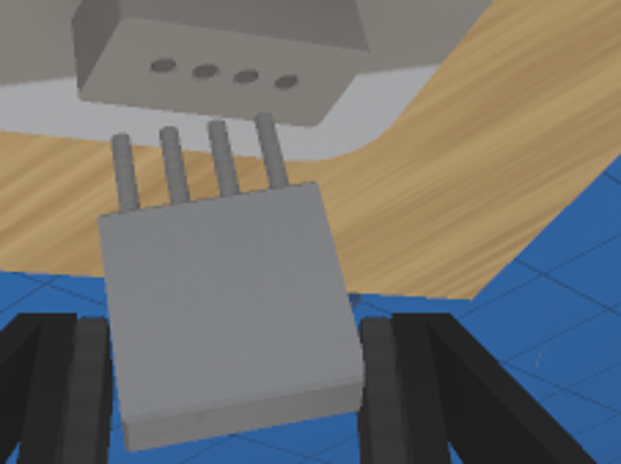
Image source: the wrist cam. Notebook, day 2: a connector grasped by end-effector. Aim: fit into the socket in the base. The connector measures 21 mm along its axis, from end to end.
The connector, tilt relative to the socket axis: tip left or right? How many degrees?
left, 1 degree
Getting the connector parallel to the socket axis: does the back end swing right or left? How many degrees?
left, 1 degree
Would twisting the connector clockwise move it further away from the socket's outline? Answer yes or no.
No
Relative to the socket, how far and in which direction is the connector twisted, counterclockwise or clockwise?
It's twisted 23° counterclockwise.
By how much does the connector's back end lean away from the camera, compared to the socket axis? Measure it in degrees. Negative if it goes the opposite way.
-2
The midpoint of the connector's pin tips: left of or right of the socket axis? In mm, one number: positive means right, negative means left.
-3.2
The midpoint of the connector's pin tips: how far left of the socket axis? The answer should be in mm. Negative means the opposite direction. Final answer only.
3.2
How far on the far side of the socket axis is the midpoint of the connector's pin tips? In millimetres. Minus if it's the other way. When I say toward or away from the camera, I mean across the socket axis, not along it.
-2.3
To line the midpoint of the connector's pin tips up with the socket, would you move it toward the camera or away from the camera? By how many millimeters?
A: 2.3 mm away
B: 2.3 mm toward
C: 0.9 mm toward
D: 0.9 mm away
A
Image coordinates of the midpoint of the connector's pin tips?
(192, 128)
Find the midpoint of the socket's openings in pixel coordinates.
(226, 76)
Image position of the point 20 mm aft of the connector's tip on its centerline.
(242, 395)
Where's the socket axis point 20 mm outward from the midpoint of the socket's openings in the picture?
(273, 322)
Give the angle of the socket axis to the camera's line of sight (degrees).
55 degrees
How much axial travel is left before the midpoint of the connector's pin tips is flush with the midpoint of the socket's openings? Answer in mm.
5.5 mm
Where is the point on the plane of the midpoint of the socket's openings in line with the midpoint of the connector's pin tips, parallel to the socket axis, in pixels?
(182, 66)
